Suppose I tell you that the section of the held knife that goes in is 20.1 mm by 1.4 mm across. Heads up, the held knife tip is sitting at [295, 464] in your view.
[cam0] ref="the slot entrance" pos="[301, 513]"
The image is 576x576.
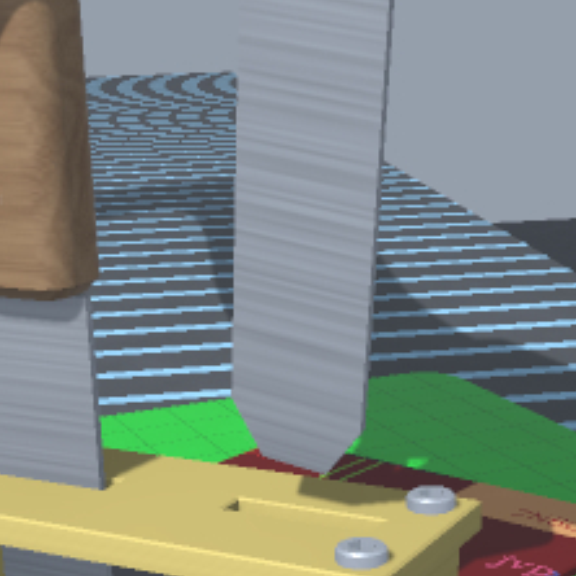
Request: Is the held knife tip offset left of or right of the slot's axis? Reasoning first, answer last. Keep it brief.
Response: Bottom at [295, 464], slot at [301, 513]
Gap along the axis ≈ 7.5 mm
Pushed straight in, it lands at [296, 514]
Its miss has a component of 5.1 px left
Scale that way ≈ 7.05 px/mm
Offset = 5.1 / 7.05 = 0.7 mm
Answer: Left

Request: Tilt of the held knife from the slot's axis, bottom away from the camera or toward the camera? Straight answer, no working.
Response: Away

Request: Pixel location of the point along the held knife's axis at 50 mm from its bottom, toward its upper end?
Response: [310, 109]

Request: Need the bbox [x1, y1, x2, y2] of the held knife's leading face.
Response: [262, 454, 327, 474]

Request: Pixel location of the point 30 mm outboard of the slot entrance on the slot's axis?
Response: [295, 305]

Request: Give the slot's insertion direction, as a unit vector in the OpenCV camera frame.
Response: [0.02, 0.94, 0.35]

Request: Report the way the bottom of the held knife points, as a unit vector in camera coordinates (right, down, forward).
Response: [-0.05, 0.85, 0.52]

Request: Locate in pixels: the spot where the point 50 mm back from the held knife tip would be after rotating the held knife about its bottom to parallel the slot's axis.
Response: [283, 95]

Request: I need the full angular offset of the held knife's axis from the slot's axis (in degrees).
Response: 12°
